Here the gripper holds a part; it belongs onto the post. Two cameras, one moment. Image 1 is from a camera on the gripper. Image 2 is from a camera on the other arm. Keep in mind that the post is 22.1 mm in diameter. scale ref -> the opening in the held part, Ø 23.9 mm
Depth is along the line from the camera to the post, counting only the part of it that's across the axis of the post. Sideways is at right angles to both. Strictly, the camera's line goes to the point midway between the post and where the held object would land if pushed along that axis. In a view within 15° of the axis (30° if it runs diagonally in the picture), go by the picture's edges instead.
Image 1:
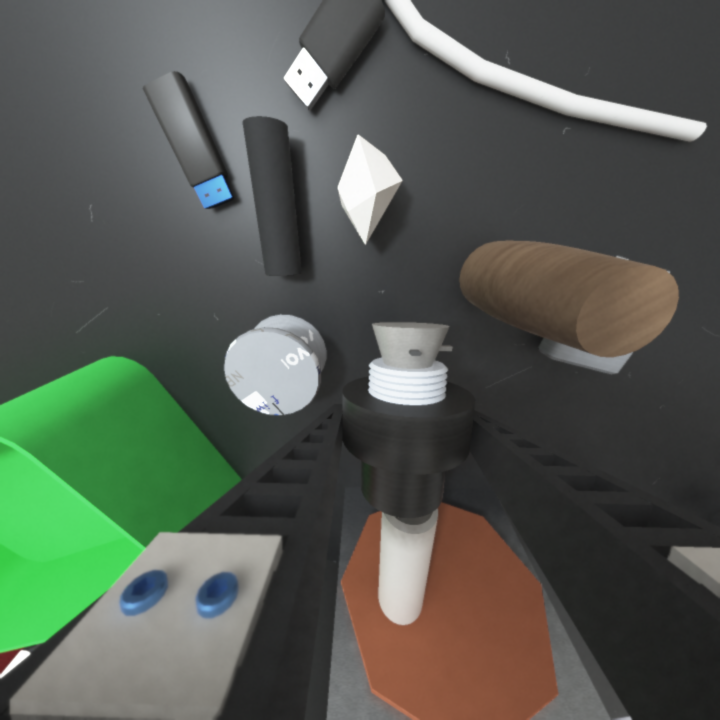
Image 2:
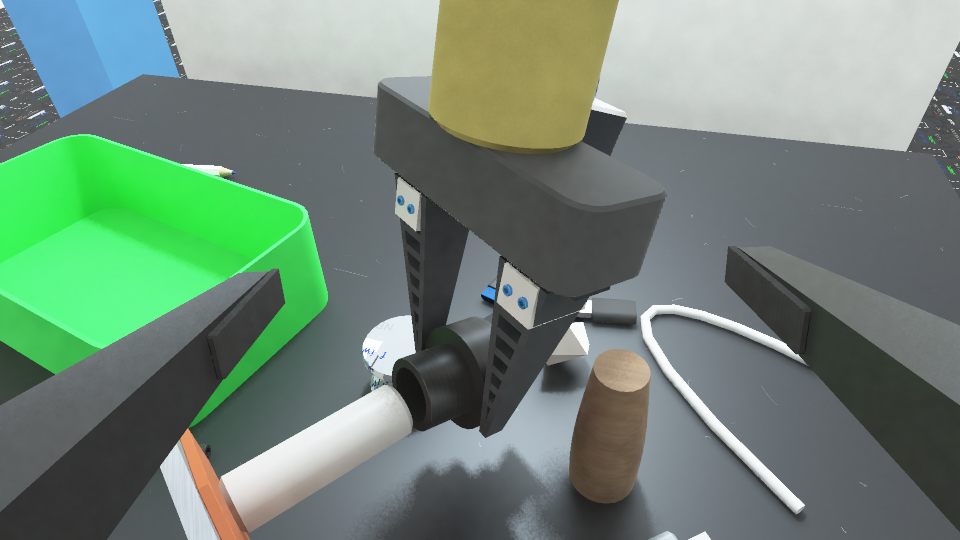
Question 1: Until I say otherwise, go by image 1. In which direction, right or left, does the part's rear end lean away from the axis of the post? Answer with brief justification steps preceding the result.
Leading end at (400, 487)
50 mm back along its center line: (407, 363)
If it were straight, that would be at (410, 374)
The difference has a component of 4.5 px left
At about 3.02 px/mm, that's 4.5 / 3.02 = 1.5 mm
Its rear end leans asin(1.5 / 50) = 2° that way, so its leading end points right
Answer: left
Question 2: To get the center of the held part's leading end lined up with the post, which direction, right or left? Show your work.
Leading end at (400, 487), post at (410, 503)
Gap along the axis ≈ 6.9 mm
Pushed straight on, it lands at (399, 499)
Its miss has a component of 10.6 px left
Scale that way ≈ 2.55 px/mm
Offset = 10.6 / 2.55 = 4.2 mm
Answer: right
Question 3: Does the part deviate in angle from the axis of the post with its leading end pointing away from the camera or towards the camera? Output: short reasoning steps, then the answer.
Leading end at (400, 487)
50 mm back along its center line: (407, 363)
If it were straight, that would be at (410, 374)
The difference has a component of 14.1 px away from the camera
At about 1.31 px/mm, that's 14.1 / 1.31 = 10.8 mm
Its rear end leans asin(10.8 / 50) = 12° that way, so its leading end points towards the camera
Answer: towards
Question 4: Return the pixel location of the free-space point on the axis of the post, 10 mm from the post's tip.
(412, 485)
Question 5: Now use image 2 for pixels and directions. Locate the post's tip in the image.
(400, 406)
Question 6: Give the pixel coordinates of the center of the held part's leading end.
(410, 394)
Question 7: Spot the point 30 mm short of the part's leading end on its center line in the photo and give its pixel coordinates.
(468, 372)
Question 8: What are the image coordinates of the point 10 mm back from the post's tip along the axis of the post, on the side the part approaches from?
(421, 394)
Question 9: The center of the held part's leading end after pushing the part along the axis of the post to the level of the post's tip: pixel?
(396, 403)
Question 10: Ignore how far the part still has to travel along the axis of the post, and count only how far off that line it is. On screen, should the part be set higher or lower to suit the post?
lower
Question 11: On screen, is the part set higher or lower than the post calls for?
higher
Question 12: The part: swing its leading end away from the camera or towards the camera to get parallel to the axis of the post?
away
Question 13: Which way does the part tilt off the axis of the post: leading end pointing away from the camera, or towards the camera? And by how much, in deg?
towards, 10°
